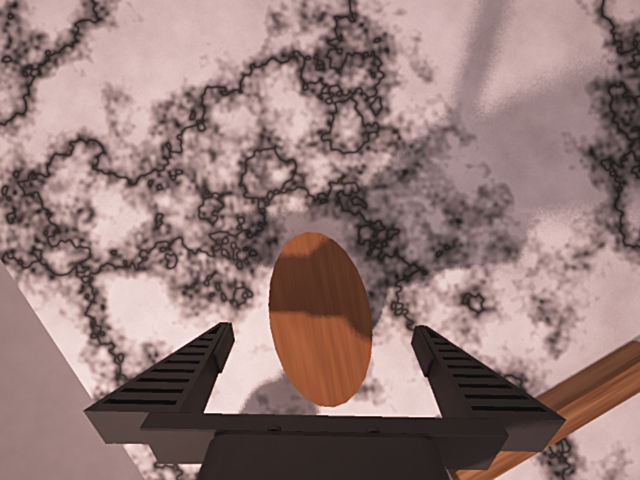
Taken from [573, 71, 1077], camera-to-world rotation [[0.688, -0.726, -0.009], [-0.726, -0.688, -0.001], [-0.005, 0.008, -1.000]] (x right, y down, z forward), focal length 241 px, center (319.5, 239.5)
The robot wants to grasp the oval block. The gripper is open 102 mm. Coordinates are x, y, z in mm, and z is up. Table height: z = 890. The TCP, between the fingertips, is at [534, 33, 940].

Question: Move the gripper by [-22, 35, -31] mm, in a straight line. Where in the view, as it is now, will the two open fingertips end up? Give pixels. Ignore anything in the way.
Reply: [191, 303] and [337, 305]

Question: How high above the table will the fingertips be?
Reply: 19 mm

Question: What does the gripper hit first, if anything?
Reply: The oval block
